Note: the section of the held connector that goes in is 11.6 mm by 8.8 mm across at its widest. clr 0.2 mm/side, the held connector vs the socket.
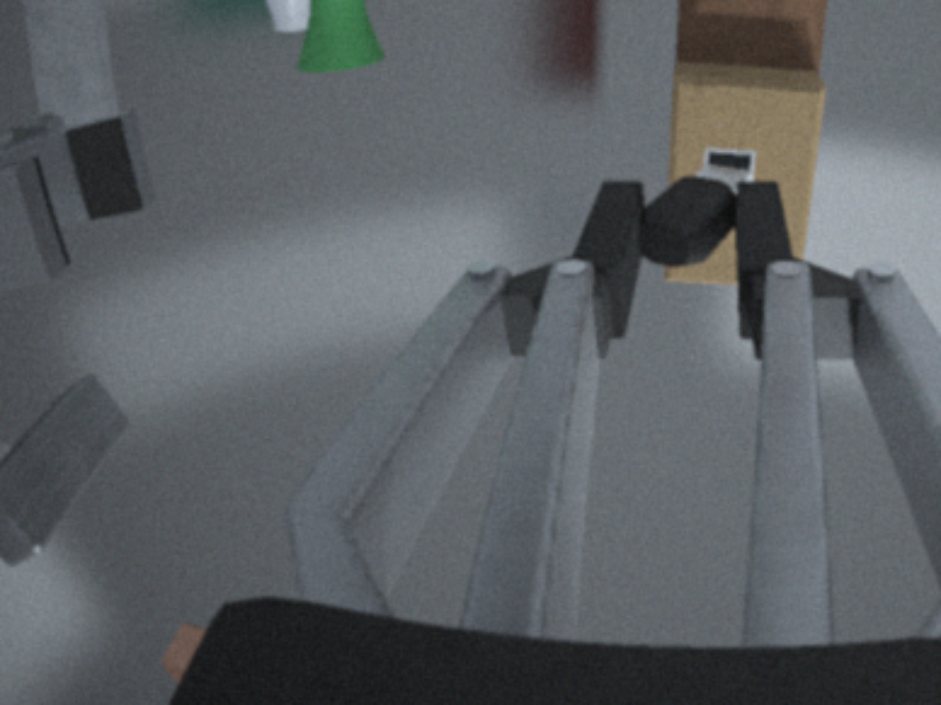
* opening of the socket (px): (729, 164)
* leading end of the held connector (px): (729, 180)
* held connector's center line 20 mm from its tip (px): (696, 213)
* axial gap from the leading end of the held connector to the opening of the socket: 25 mm
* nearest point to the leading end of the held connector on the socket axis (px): (730, 200)
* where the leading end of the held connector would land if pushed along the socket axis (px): (728, 147)
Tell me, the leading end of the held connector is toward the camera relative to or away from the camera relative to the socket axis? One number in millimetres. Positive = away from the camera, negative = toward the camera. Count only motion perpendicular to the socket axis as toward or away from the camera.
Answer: -5
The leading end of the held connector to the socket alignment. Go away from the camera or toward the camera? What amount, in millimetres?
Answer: 5 mm away
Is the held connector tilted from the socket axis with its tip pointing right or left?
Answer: right
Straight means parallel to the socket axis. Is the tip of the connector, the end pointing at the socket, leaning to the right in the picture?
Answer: Yes
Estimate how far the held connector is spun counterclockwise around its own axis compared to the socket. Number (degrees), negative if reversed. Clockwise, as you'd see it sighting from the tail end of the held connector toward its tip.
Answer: 4
